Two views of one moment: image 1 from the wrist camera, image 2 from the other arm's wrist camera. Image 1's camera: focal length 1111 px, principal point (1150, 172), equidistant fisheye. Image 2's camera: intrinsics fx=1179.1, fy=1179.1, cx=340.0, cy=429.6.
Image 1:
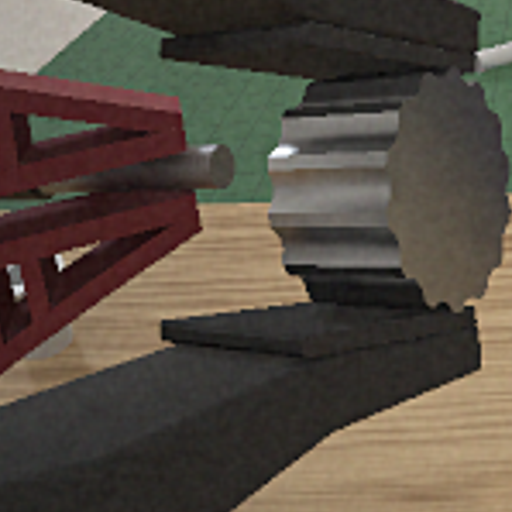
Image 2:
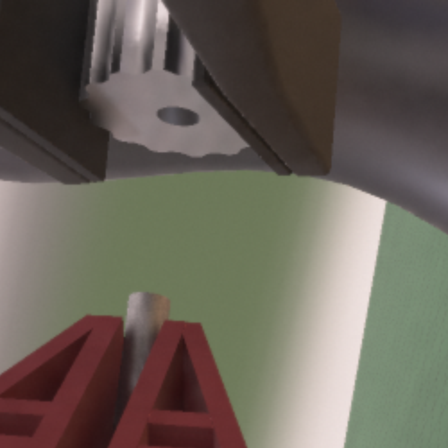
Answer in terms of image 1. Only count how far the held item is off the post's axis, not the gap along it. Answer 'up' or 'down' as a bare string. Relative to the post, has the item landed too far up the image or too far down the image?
down

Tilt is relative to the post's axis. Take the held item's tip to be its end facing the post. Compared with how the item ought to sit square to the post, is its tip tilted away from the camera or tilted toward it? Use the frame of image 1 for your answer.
Away from the camera

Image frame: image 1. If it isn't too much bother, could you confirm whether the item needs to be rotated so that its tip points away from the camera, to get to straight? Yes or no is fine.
No

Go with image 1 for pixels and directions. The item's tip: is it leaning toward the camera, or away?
away

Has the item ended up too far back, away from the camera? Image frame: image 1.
No
